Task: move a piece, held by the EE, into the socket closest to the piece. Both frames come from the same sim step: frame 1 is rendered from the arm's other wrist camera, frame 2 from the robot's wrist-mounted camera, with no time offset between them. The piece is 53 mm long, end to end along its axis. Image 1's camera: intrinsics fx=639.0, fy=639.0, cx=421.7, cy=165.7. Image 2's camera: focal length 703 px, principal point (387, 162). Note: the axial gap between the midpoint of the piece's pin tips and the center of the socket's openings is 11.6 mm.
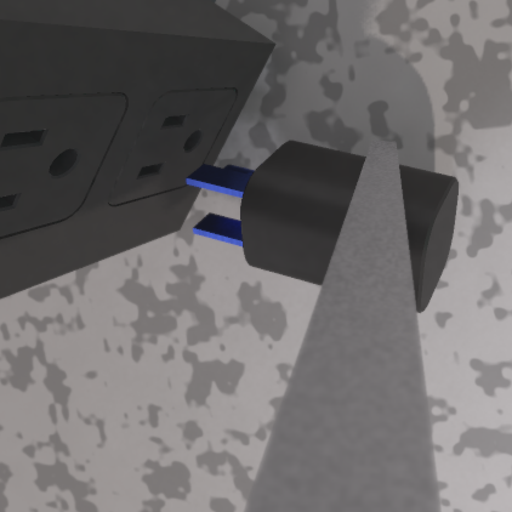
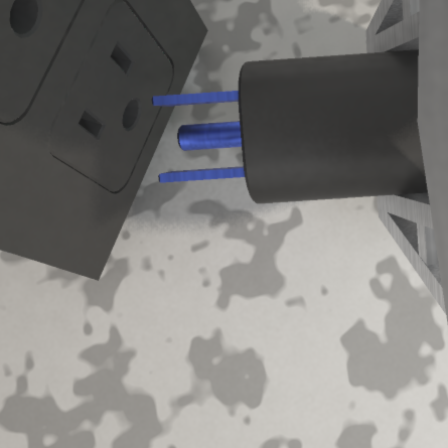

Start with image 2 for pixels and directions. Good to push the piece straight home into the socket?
No. Swing the piece's rear end 21° toward the bottom of the picture and 5° toward the viewer, pivoting on its tip. Twist it 20° clockwise, as seen from its rear end. Shift the piece 3.5 mm toward the top of the picture and 1.1 mm away from the viewer. Then guide it straight in.
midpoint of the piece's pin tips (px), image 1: (210, 186)
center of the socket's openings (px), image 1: (177, 143)
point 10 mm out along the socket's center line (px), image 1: (212, 168)
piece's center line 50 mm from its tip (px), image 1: (425, 240)
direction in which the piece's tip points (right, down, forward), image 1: [-0.95, -0.21, 0.22]
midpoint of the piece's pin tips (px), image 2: (170, 138)
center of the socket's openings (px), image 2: (119, 102)
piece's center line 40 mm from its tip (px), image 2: (397, 123)
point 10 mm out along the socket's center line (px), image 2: (170, 118)
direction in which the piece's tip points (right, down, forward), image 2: [-1.00, 0.07, 0.01]
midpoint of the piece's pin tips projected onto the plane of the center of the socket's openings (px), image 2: (110, 120)
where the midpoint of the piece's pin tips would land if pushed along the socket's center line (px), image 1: (170, 157)

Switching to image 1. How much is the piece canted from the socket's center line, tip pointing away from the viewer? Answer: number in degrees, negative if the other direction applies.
+10

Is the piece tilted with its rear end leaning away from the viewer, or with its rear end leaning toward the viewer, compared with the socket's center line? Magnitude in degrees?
toward, 10°

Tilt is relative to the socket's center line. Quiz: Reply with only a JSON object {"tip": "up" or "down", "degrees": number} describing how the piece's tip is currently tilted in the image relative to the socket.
{"tip": "down", "degrees": 19}

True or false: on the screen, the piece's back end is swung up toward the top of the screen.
True
